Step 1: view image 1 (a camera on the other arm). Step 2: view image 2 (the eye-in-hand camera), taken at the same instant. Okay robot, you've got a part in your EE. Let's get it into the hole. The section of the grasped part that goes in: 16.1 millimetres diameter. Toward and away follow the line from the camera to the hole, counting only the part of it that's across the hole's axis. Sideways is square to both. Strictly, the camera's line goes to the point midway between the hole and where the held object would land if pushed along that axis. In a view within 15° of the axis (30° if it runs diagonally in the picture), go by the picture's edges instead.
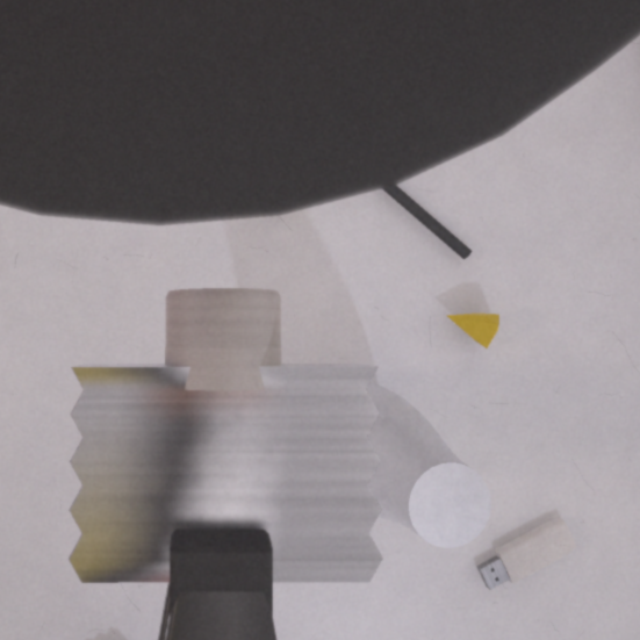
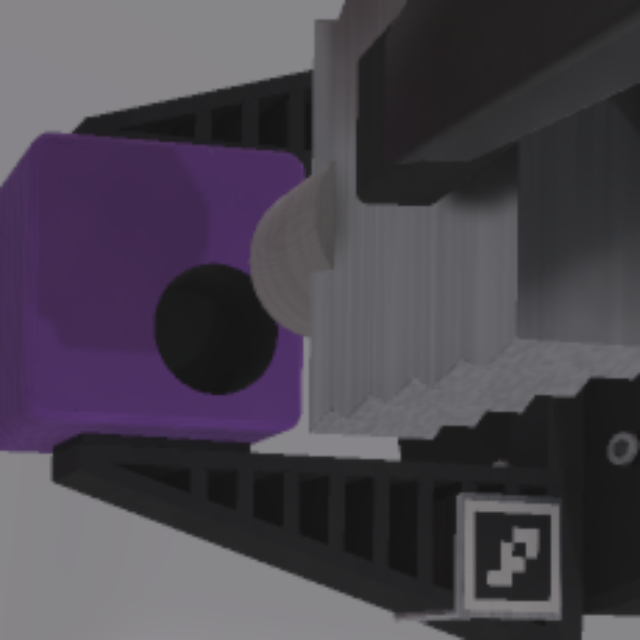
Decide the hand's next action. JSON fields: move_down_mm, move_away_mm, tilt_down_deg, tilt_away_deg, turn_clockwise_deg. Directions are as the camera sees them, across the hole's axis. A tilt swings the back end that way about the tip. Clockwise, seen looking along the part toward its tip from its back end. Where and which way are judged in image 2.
{"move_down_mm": 0.1, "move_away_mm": -0.1, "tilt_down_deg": 0, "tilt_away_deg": 0, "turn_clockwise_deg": 0}
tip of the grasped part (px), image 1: [222, 291]
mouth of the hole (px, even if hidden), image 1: [223, 131]
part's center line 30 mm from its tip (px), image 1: [223, 511]
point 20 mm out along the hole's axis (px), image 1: [224, 271]
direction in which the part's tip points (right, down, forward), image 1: [0.00, -1.00, 0.09]
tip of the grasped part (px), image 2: [316, 266]
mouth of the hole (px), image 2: [216, 329]
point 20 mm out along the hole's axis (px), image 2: [302, 276]
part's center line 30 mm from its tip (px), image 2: [520, 142]
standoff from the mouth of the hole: 23 mm
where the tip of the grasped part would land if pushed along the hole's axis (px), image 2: [216, 327]
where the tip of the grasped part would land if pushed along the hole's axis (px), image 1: [222, 131]
